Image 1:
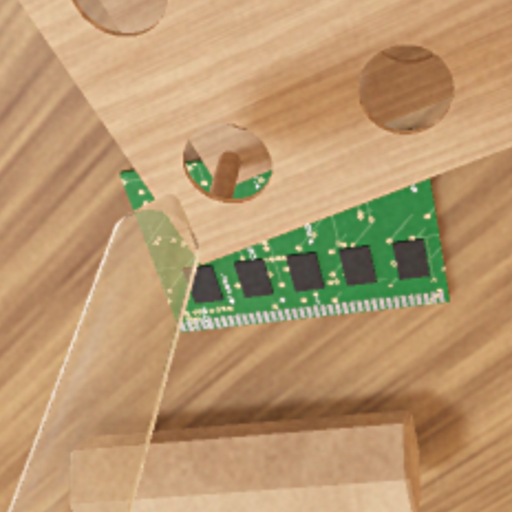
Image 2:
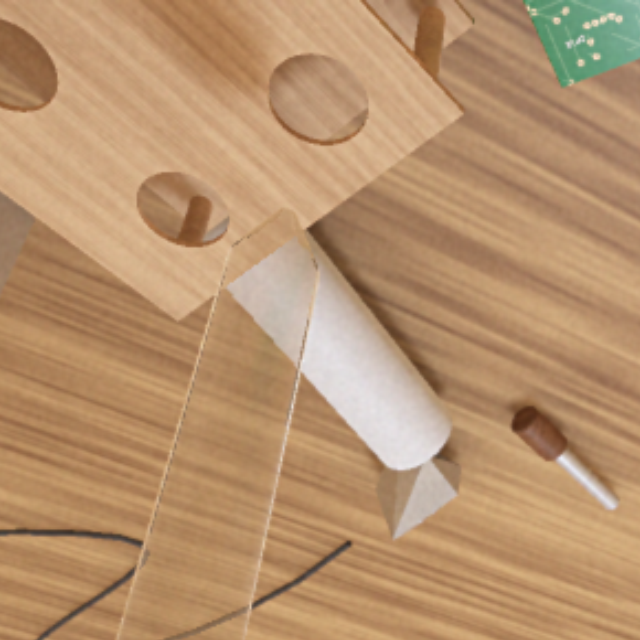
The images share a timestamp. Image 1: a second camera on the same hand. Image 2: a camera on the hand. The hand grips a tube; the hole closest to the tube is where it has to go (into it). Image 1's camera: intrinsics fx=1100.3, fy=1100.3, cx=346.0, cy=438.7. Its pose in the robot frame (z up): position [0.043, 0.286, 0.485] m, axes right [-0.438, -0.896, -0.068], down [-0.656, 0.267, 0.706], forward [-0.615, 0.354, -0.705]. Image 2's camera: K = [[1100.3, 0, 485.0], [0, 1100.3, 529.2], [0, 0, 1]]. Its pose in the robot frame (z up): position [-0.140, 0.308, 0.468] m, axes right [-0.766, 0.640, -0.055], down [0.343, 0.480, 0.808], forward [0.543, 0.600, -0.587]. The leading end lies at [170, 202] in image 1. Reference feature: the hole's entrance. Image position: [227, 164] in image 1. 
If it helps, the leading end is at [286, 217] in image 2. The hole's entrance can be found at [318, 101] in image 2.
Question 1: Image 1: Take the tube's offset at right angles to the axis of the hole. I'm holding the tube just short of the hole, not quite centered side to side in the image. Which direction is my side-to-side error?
Leftward.
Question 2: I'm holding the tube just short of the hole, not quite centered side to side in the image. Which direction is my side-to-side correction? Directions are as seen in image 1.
Rightward.
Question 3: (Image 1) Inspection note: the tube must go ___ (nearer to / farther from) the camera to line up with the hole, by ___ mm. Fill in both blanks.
Farther from, 2.3 mm
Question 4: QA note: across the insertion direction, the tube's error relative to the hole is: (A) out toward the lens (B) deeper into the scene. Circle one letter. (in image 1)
A
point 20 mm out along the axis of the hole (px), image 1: [211, 224]
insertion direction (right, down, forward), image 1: [0.07, -0.71, 0.70]
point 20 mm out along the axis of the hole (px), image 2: [300, 174]
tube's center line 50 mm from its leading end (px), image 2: [228, 450]
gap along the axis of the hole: 21.2 mm
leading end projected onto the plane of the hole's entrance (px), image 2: [305, 140]
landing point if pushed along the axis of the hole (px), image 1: [190, 140]
